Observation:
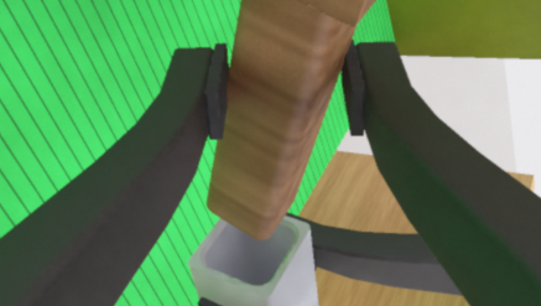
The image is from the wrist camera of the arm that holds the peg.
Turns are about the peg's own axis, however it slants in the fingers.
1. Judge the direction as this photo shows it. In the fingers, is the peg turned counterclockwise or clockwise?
Clockwise
